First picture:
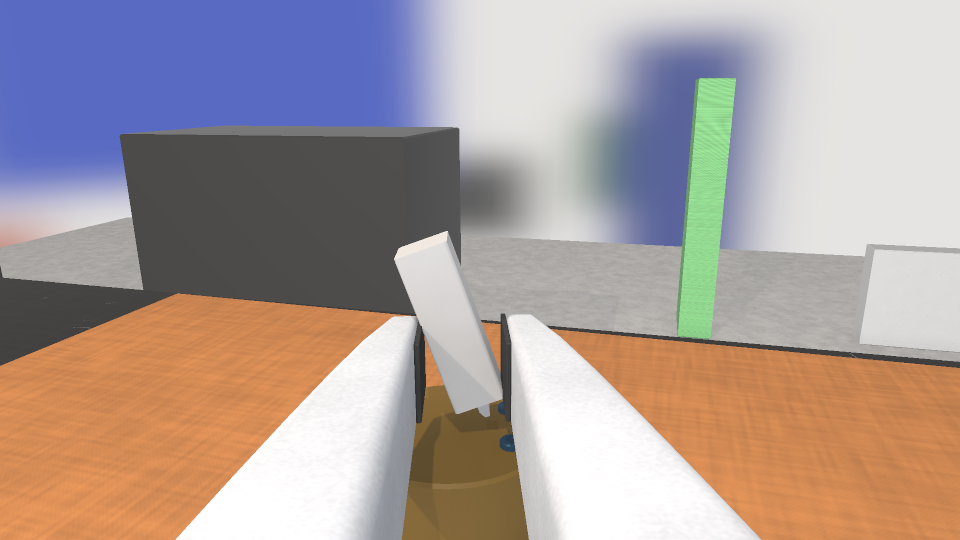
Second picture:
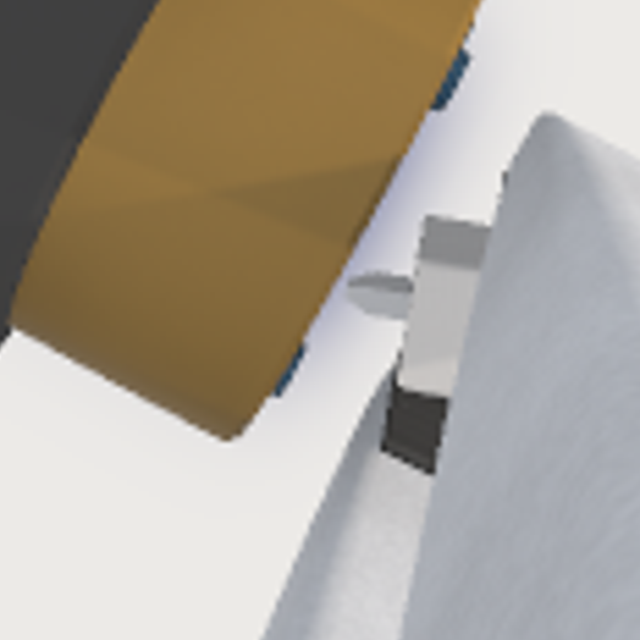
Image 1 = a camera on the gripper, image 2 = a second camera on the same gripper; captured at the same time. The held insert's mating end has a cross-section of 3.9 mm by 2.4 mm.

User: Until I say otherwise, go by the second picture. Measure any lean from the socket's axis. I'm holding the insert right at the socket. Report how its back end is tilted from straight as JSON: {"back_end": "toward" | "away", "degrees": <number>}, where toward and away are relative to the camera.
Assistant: {"back_end": "toward", "degrees": 6}

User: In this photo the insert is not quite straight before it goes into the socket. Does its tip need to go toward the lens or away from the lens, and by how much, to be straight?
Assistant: Toward the lens, 6°

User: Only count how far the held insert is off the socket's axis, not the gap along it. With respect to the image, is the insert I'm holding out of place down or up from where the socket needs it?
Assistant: up

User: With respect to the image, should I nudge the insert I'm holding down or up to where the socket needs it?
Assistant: down

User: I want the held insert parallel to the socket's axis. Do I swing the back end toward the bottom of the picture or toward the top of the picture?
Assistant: Down

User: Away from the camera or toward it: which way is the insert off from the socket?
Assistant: toward

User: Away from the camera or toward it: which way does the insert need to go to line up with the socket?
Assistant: away

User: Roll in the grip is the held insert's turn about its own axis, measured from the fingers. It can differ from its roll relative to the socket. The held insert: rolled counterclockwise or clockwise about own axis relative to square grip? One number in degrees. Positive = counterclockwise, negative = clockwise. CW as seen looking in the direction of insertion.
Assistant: 0

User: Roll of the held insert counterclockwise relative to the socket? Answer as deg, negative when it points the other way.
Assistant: 2
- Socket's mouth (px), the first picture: [492, 424]
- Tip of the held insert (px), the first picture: [487, 415]
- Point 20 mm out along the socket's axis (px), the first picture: [492, 345]
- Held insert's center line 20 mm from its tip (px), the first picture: [458, 339]
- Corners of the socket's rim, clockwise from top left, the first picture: [486, 420], [497, 420], [498, 429], [486, 429]
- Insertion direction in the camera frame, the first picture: [0.01, 0.96, 0.27]
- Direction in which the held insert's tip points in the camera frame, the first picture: [0.33, 0.91, 0.24]
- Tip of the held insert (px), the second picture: [346, 288]
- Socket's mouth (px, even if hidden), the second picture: [312, 283]
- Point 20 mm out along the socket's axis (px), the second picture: [519, 392]
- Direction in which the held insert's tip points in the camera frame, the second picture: [-0.98, -0.17, -0.08]
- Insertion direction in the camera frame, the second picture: [-0.87, -0.48, -0.14]
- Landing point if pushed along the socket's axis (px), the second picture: [318, 273]
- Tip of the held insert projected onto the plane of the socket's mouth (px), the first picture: [487, 425]

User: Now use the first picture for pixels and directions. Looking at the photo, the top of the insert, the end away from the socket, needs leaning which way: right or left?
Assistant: right

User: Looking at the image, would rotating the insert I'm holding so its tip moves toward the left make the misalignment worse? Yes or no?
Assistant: No
